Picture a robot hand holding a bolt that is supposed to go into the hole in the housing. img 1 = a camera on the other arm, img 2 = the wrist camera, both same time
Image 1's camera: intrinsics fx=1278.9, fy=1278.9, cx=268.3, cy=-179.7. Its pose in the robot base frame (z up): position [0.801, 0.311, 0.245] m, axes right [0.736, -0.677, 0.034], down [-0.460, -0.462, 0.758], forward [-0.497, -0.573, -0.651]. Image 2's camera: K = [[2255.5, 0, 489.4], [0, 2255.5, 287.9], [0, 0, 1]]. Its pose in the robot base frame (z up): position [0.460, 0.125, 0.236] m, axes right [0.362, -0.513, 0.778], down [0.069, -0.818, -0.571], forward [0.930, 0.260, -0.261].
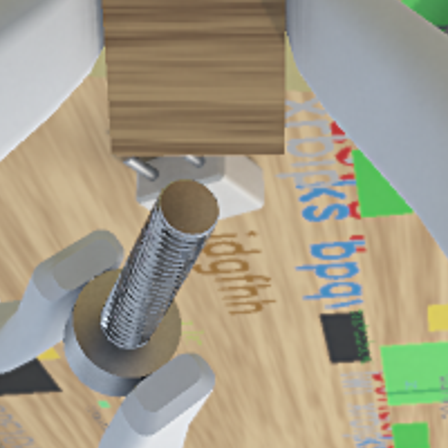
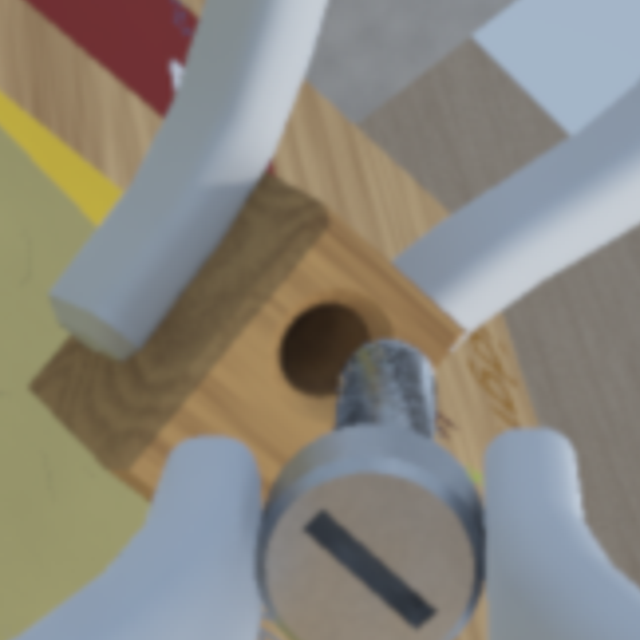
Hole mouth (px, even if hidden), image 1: (200, 109)
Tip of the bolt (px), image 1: (189, 206)
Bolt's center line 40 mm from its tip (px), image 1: (126, 325)
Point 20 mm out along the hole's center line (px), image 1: (203, 218)
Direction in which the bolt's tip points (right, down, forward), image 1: [0.31, -0.70, -0.64]
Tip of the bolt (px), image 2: (388, 384)
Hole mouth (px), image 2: (332, 355)
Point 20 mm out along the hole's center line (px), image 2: (408, 408)
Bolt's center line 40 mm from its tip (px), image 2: (373, 535)
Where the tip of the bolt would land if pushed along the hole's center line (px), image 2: (323, 339)
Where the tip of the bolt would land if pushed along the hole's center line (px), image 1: (186, 112)
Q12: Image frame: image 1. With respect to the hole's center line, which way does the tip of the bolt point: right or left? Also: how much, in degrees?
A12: Right, 17°
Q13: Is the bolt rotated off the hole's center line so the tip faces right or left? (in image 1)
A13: Right
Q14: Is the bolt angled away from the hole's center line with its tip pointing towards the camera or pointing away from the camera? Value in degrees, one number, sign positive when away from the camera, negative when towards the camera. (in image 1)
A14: -20
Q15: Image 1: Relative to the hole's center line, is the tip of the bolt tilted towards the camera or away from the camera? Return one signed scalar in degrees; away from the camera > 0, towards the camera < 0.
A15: -20
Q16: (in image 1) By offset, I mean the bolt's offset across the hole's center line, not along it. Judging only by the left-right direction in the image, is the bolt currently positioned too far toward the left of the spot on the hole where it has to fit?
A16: Yes
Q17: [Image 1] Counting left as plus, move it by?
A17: -2 mm
